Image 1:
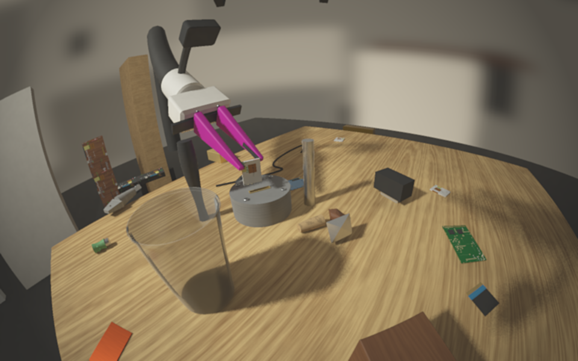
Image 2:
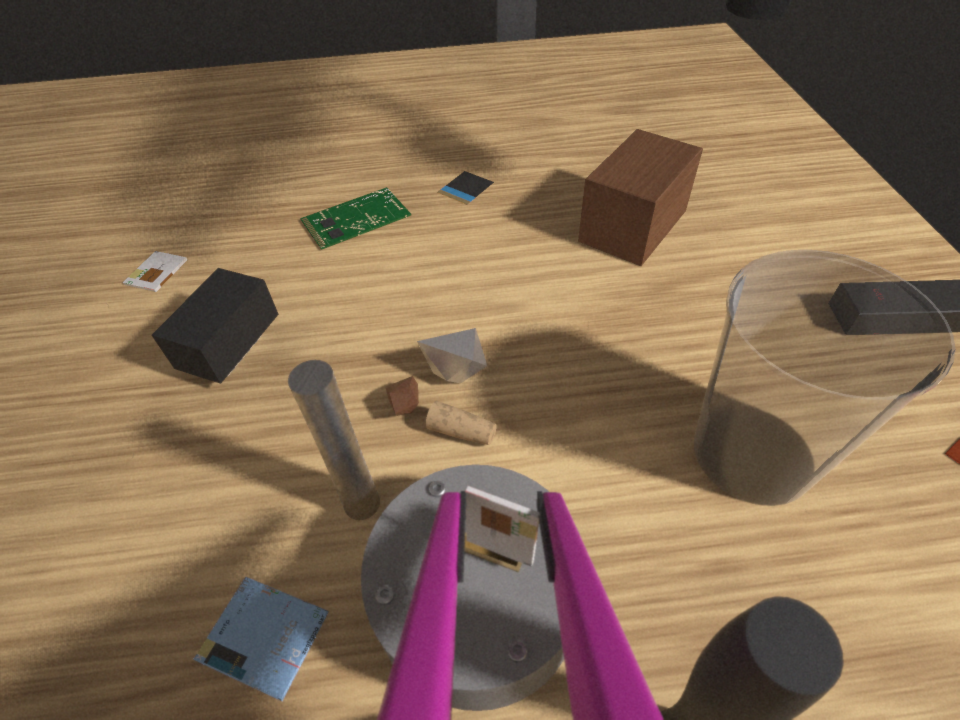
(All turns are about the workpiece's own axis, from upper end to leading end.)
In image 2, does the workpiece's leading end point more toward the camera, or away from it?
away
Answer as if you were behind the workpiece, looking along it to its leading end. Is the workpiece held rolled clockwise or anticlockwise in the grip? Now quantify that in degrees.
clockwise, 23 degrees
